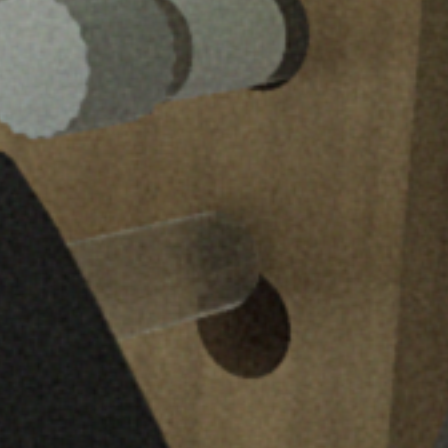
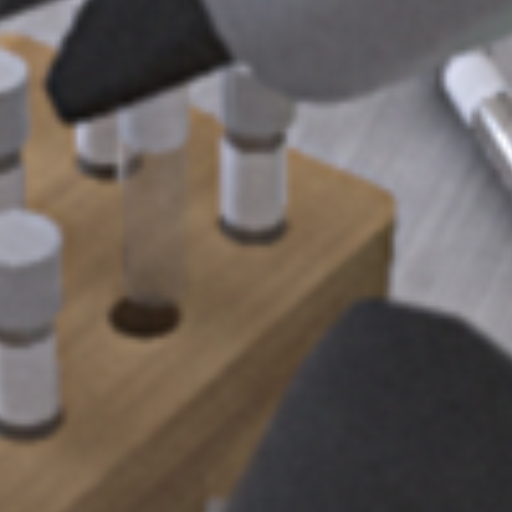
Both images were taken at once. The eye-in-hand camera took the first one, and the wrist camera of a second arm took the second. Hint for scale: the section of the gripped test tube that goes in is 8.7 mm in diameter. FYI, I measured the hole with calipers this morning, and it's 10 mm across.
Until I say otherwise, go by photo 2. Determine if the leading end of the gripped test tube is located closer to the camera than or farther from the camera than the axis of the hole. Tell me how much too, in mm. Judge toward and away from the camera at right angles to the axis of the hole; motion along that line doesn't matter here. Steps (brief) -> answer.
Photo 2: tip at (155, 289), hole at (145, 316)
Photo 1: tip at (222, 259), hole at (242, 322)
Let g be the gap along the axis, d the offset away from photo 2's camera, and s the offset to the right in photo 2
s ≈ 1.5 mm
In photo 2 it looks 3.7 mm out along the axis: 0.78 g + 0.63 d = 3.7
In photo 1 it looks -5.8 mm across the axis (down is positive): -0.99 d - 0.15 s = -5.8
Solving: g = 0.2 mm, d = 5.6 mm
Answer: Farther, 5.6 mm
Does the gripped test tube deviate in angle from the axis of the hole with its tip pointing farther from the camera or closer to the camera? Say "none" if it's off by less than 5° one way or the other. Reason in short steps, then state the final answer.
Tip at (155, 289)
20 mm back along its center line: (154, 165)
If it were straight, that would be at (154, 167)
The difference has a component of 1.9 px farther from the camera
At about 4.49 px/mm, that's 1.9 / 4.49 = 0.4 mm
Its rear end leans asin(0.4 / 20) = 1° that way, so its tip points closer to the camera
Answer: none
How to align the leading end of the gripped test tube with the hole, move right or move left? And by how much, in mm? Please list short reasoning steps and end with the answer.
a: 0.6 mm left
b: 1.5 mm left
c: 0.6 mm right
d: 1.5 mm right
Tip at (155, 289), hole at (145, 316)
Gap along the axis ≈ 0.2 mm
Pushed straight in, it lands at (155, 290)
Its miss has a component of 10.8 px right
Scale that way ≈ 7.4 px/mm
Offset = 10.8 / 7.4 = 1.5 mm
Answer: b
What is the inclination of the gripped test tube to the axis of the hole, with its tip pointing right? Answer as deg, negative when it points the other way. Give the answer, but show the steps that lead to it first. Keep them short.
Tip at (155, 289)
20 mm back along its center line: (154, 165)
If it were straight, that would be at (154, 167)
The difference has a component of 0.2 px right
At about 7.69 px/mm, that's 0.2 / 7.69 = 0.0 mm
Its rear end leans asin(0.0 / 20) = 0° that way
Answer: 0
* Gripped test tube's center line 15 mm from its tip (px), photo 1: (112, 287)
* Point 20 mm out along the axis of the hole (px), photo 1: (94, 374)
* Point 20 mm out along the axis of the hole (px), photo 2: (143, 194)
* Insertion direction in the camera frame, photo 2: [-0.04, 0.71, 0.71]
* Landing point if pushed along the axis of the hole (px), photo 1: (224, 258)
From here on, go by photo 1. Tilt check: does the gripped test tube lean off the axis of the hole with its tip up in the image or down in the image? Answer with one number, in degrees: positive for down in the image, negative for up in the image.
1
